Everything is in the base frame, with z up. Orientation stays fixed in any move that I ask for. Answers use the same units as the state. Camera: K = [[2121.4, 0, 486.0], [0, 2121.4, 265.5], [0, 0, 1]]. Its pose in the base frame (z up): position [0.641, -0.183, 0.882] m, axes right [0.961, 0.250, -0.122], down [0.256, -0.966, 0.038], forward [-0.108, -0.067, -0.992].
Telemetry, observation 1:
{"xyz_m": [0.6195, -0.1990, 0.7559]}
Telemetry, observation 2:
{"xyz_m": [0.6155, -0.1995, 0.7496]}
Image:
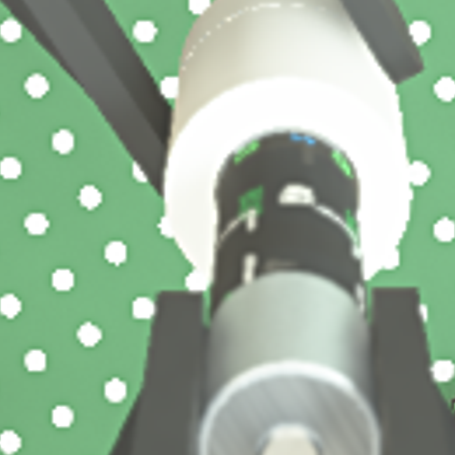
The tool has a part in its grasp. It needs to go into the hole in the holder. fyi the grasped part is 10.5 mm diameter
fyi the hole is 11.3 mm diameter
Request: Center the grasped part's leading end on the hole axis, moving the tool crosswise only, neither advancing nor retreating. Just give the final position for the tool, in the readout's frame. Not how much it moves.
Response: [0.6155, -0.1995, 0.7496]
